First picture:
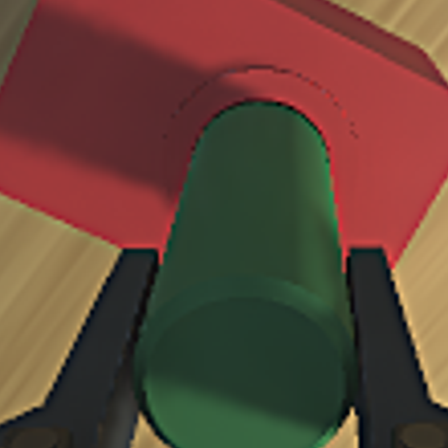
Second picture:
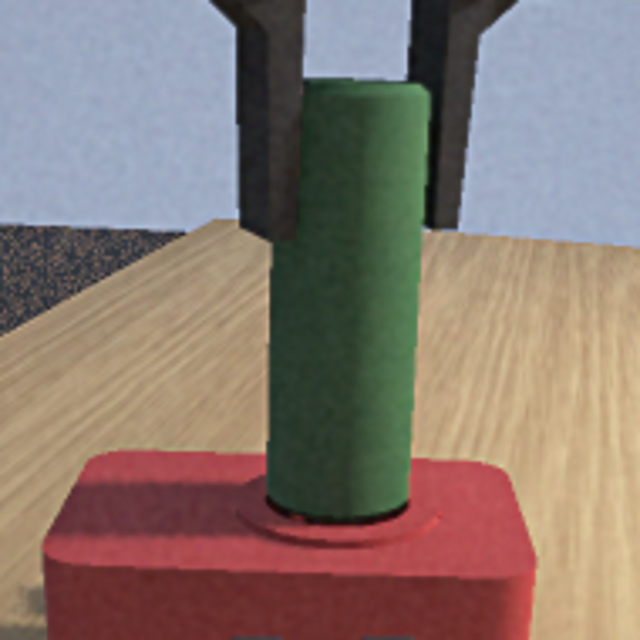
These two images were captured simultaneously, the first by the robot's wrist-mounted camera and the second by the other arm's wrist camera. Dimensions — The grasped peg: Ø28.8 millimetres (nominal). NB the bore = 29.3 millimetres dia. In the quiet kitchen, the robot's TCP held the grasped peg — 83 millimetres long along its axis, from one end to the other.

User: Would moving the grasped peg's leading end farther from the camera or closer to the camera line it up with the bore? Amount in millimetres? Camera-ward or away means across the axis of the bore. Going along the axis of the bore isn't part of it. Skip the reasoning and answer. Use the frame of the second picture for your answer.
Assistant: 0.1 mm closer
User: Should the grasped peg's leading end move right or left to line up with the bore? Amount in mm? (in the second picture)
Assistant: 0.0 mm
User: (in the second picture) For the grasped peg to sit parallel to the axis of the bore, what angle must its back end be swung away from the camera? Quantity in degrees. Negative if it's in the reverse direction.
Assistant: 0.0
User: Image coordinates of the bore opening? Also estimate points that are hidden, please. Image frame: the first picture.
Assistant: [260, 165]
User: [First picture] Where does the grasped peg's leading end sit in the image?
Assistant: [260, 165]
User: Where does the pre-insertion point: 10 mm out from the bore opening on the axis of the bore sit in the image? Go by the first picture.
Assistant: [259, 181]
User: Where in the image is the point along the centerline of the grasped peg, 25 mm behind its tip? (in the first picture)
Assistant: [257, 209]
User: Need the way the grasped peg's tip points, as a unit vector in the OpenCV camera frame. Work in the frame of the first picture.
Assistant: [-0.03, -0.29, 0.96]
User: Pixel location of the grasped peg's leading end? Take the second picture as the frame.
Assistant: [337, 499]
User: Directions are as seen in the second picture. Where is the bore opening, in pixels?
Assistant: [337, 500]
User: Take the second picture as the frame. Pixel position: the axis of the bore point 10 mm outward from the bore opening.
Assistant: [339, 453]
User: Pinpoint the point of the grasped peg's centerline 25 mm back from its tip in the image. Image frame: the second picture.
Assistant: [341, 379]
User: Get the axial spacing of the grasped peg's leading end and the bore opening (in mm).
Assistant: 0.2
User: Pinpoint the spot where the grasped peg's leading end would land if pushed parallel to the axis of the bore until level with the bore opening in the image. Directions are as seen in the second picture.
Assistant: [337, 499]
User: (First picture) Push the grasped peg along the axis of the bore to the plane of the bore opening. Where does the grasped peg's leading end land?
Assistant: [260, 165]
